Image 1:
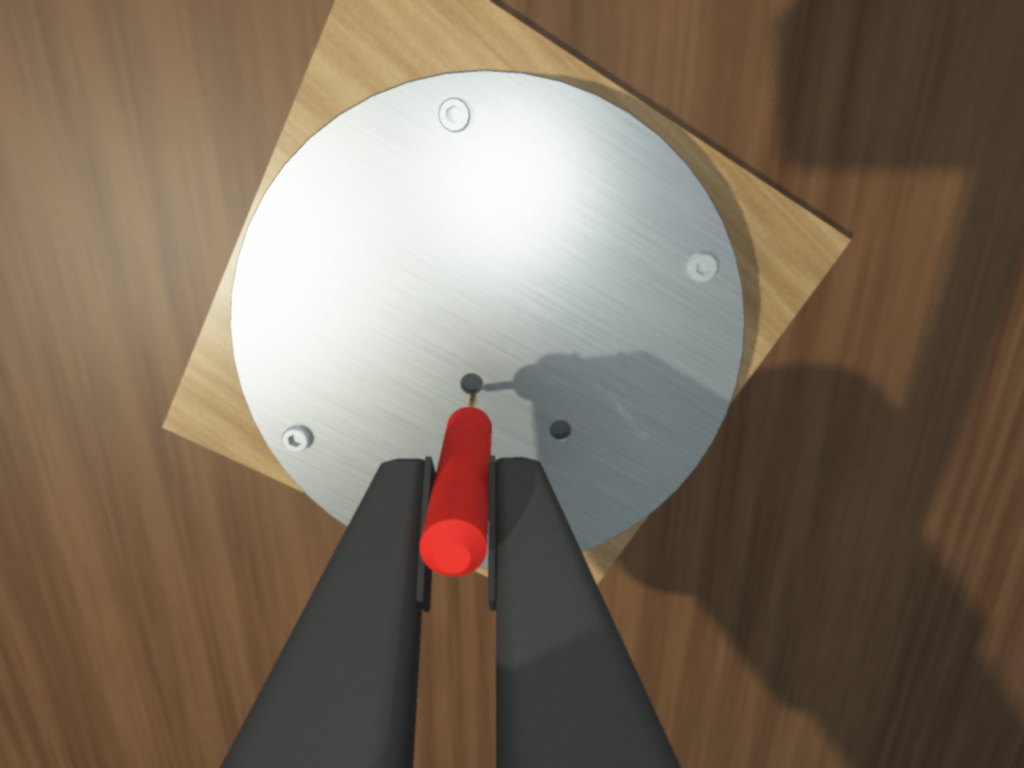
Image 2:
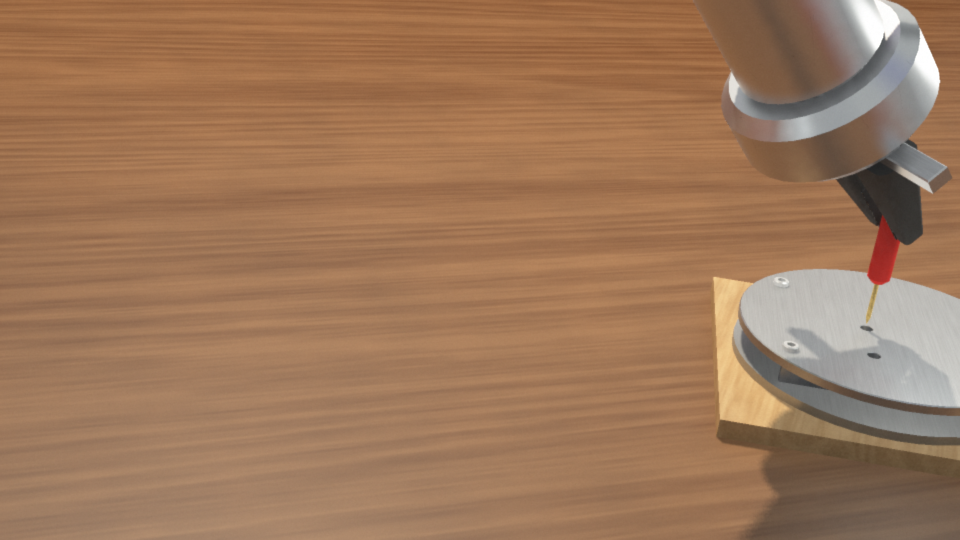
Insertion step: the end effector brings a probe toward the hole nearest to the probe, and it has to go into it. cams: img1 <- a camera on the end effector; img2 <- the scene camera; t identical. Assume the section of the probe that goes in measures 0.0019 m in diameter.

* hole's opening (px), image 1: x=471, y=384
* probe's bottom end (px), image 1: x=474, y=392
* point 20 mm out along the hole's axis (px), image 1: x=466, y=418
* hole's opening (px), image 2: x=866, y=328
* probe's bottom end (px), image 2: x=866, y=323
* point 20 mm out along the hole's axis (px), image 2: x=879, y=280
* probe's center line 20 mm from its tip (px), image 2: x=878, y=276
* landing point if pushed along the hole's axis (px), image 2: x=865, y=328
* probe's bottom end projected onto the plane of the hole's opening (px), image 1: x=474, y=389
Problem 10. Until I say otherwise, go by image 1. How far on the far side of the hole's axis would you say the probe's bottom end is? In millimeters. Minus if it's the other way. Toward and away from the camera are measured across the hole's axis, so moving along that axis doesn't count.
+1.1
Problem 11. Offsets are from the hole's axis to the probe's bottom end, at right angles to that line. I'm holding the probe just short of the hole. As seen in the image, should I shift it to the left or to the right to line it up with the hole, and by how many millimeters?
To the left, 0.8 mm
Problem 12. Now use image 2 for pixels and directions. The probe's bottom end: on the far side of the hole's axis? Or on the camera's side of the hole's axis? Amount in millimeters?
1.2 mm to the camera's side
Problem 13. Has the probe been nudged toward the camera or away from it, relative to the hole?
Toward it
